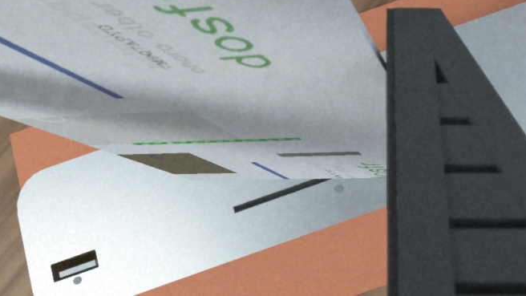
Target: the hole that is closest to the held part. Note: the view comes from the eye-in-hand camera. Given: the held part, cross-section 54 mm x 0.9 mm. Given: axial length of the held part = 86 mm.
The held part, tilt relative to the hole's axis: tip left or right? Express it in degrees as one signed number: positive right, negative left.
10.6

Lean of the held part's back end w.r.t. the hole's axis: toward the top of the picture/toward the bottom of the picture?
up

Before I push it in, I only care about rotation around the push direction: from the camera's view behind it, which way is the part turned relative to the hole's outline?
Clockwise

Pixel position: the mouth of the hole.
[333, 175]

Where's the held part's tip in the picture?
[312, 176]

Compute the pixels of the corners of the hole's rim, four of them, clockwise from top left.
[236, 206], [429, 138], [431, 144], [237, 211]

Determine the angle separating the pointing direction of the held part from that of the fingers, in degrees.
73.5 degrees

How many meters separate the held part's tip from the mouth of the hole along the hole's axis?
Can't tell exactly when looking along the axis: probably 0.0210 to 0.0360 m. A side view would help.

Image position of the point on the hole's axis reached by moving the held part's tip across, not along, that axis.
[312, 175]

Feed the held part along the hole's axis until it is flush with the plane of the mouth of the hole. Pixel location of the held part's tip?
[334, 175]
